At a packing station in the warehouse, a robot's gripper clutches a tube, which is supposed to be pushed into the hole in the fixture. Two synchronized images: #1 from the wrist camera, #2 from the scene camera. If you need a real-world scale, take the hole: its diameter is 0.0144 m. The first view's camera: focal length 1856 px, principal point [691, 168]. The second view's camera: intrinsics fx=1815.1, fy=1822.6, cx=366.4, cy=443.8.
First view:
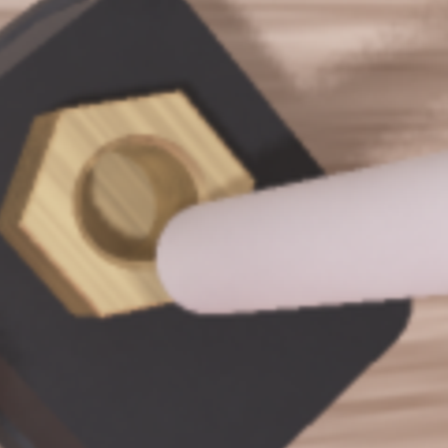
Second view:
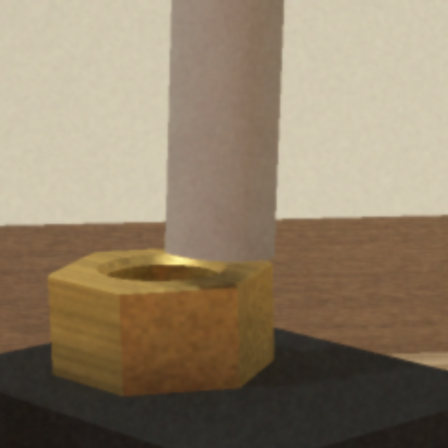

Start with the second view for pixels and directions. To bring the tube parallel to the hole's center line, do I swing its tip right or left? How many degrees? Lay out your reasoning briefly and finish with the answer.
Tip at [219, 253]
20 mm back along its center line: [225, 88]
If it were straight, that would be at [216, 88]
The difference has a component of 9.3 px right
At about 8.32 px/mm, that's 9.3 / 8.32 = 1.1 mm
Its rear end leans asin(1.1 / 20) = 3° that way, so its tip points left
=> 3° right

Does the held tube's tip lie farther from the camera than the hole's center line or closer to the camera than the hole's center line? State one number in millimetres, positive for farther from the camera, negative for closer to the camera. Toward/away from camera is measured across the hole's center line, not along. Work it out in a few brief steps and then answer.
The second view: tip at [219, 253], hole at [162, 267]
The first view: tip at [210, 258], hole at [142, 202]
Let g be the gap along the axis, d the offset away from the second view's camera, and s the offset to the right in the second view
s ≈ 7.3 mm
In the second view it looks 1.6 mm out along the axis: 0.98 g + 0.2 d = 1.6
In the first view it looks 7.5 mm across the axis (down is positive): -1.0 d + 0.08 s = 7.5
Solving: g = 3.0 mm, d = -6.9 mm
=> -6.9

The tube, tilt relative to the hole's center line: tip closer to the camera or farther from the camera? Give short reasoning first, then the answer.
If it were straight, the tube would be seen about 79° from end-on
It's seen about 82° from end-on
Its rear end leans 82 - 79 = 3° farther from the camera, so its tip points closer to the camera
=> Closer
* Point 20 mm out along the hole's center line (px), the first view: [195, 197]
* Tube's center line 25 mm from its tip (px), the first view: [296, 245]
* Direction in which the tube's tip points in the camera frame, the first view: [-0.59, 0.10, 0.80]
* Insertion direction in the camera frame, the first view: [-0.54, 0.04, 0.84]
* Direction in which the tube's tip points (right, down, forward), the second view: [-0.05, 0.97, 0.24]
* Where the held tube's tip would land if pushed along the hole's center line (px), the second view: [220, 277]
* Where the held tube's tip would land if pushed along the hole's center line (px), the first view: [202, 258]

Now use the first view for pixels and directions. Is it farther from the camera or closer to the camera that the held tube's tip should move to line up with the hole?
Closer

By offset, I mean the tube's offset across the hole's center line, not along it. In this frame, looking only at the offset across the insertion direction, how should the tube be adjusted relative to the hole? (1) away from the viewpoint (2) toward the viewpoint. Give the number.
2

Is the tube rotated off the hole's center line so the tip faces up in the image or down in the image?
Down

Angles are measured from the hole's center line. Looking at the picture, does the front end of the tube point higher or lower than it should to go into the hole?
lower
